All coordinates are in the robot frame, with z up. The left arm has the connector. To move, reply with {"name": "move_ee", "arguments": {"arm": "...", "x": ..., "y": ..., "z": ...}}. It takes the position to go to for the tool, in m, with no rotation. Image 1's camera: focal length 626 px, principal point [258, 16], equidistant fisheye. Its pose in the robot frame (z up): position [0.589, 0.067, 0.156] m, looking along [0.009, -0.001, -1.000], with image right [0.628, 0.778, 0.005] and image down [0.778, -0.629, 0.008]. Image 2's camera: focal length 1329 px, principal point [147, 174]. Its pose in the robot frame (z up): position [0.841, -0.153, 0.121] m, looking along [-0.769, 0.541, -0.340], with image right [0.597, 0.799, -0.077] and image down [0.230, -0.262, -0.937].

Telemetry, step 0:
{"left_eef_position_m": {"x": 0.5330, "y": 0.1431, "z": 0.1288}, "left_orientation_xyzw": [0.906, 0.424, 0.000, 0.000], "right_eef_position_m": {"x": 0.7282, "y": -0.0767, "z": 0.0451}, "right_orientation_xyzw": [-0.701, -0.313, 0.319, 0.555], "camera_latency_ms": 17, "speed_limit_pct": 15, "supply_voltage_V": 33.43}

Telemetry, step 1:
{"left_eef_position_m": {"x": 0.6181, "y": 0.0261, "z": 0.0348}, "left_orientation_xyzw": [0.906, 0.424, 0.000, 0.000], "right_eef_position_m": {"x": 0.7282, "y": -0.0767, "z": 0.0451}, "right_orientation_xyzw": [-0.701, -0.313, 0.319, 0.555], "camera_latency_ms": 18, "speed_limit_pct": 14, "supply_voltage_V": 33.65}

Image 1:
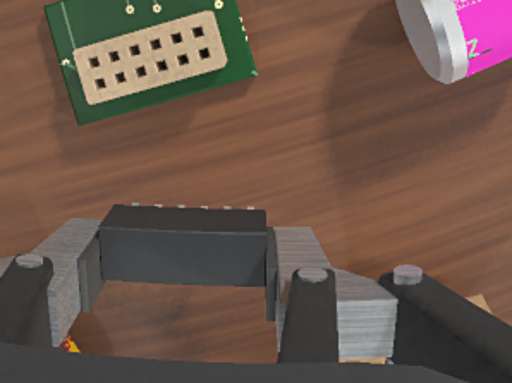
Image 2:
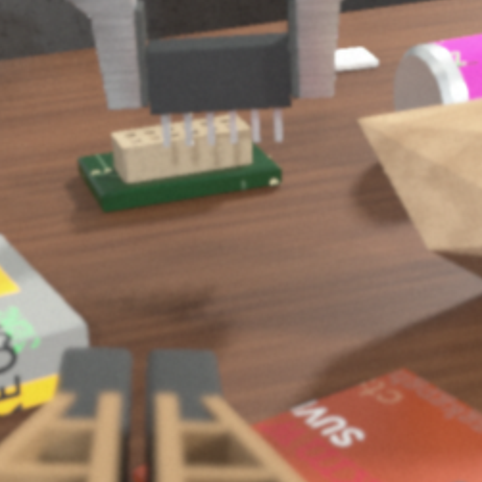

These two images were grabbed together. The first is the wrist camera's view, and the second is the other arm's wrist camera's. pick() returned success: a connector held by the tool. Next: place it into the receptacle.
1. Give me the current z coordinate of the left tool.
0.0348
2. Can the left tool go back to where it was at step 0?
{"name": "move_ee", "arguments": {"arm": "left", "x": 0.5330, "y": 0.1431, "z": 0.1288}}
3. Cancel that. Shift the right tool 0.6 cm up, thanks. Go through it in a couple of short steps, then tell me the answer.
Now at {"x": 0.7282, "y": -0.0767, "z": 0.0451}
Move by {"x": 0.0000, "y": 0.0000, "z": 0.0060}
x: 0.7282 + 0.0000 = 0.7282
y: -0.0767 + 0.0000 = -0.0767
z: 0.0451 + 0.0060 = 0.0511
Final answer: {"name": "move_ee", "arguments": {"arm": "right", "x": 0.7282, "y": -0.0767, "z": 0.0511}}
